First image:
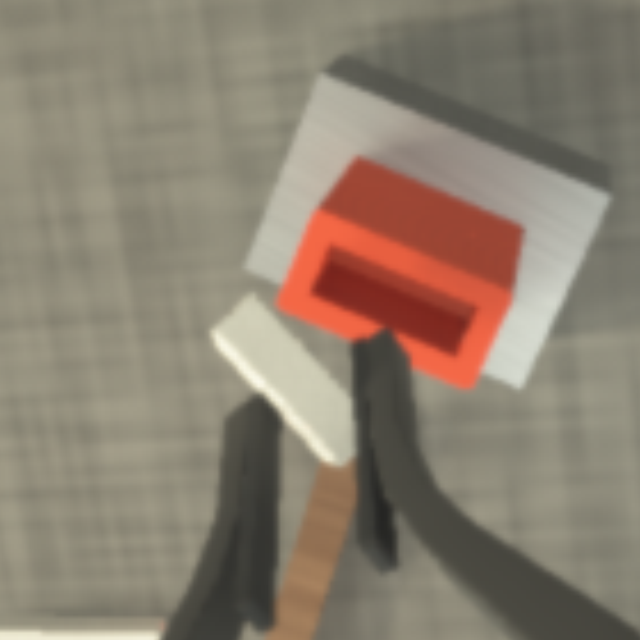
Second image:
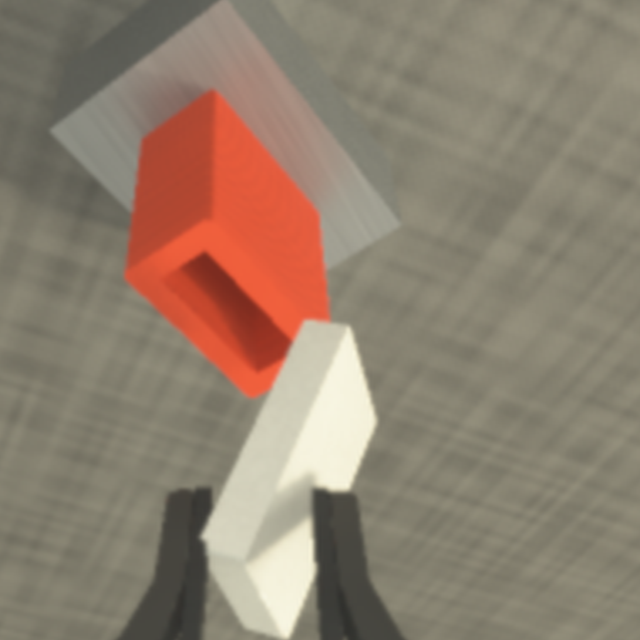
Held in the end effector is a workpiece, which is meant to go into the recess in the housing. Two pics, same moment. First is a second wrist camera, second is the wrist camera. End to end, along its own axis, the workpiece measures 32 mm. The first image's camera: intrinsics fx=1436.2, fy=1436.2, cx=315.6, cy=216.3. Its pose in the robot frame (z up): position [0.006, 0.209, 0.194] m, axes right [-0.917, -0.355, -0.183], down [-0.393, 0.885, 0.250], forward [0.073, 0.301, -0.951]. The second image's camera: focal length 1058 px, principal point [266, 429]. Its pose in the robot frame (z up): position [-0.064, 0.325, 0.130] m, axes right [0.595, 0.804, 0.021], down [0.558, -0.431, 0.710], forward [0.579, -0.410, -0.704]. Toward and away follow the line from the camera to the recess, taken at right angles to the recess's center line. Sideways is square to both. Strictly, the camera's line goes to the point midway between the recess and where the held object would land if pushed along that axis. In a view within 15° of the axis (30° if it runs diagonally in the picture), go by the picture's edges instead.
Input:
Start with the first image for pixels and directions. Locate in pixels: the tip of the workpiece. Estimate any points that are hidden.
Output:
[288, 387]
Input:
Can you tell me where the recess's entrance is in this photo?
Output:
[393, 300]
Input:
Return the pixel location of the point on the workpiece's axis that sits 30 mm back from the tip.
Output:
[295, 379]
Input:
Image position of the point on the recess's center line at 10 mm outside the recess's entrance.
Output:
[382, 325]
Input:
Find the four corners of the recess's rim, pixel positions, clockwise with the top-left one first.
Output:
[329, 242], [479, 307], [456, 358], [308, 294]
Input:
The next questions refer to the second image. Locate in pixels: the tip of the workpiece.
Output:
[342, 371]
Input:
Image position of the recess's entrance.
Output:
[232, 315]
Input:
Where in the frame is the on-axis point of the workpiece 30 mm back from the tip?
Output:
[251, 579]
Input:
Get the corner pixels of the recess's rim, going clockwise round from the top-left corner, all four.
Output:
[159, 279], [205, 249], [300, 349], [256, 374]
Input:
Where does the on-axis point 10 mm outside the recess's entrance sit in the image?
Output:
[232, 365]
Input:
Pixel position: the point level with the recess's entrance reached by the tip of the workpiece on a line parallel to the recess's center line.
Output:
[336, 309]
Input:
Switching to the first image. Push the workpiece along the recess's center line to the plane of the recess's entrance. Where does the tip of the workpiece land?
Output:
[306, 353]
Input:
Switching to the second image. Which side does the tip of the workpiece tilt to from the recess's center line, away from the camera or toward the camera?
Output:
toward
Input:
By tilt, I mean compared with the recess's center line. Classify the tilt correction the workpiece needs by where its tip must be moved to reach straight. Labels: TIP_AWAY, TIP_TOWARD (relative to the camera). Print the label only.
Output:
TIP_AWAY
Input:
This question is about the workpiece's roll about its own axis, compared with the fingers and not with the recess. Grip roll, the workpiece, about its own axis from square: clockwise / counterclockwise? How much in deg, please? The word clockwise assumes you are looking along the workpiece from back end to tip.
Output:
counterclockwise, 15.8°
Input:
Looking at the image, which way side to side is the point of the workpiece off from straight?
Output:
Right
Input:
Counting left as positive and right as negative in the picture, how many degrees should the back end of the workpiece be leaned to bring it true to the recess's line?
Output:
-23.6°
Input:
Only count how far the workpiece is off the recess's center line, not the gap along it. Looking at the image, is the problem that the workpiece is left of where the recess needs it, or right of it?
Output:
It's right of it.
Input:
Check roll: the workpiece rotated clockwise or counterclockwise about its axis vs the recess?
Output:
clockwise
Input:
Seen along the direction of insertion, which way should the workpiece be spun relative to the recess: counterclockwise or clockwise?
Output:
It should be spun counterclockwise.
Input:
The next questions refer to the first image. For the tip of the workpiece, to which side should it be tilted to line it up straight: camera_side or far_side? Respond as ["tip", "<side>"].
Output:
["tip", "camera_side"]
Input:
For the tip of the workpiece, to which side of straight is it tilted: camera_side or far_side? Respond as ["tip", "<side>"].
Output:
["tip", "far_side"]
